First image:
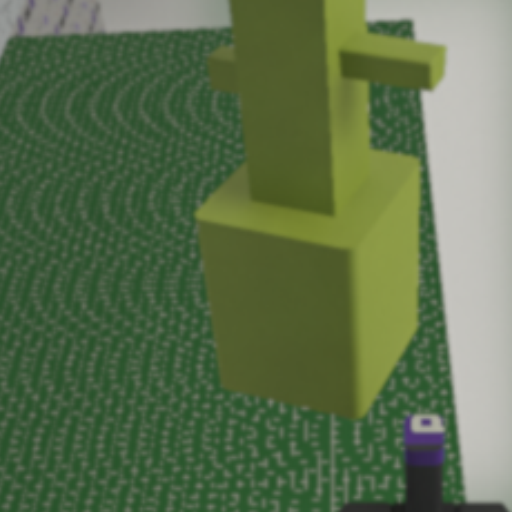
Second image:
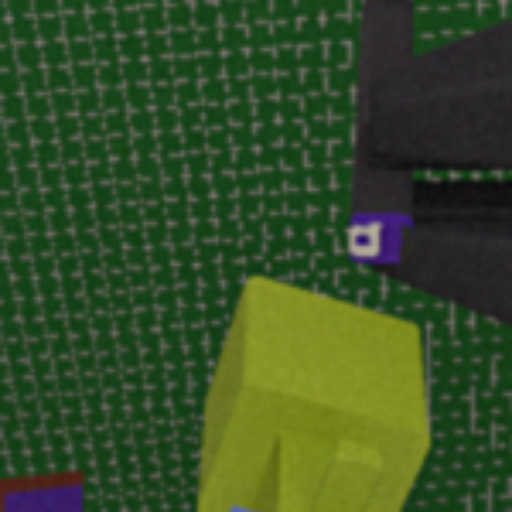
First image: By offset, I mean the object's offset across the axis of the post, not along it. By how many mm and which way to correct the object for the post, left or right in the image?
9.4 mm right

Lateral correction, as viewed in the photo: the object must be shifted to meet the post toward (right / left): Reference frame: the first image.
Right

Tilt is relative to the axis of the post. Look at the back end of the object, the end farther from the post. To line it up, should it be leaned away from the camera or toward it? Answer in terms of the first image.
Away

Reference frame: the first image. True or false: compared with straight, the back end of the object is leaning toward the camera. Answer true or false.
true

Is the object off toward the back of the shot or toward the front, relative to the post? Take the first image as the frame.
Toward the back

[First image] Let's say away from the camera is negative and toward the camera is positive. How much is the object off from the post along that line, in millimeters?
-6.6 mm

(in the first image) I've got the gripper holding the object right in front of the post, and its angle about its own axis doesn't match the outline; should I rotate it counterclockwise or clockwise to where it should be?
Rotate it 19° counterclockwise.
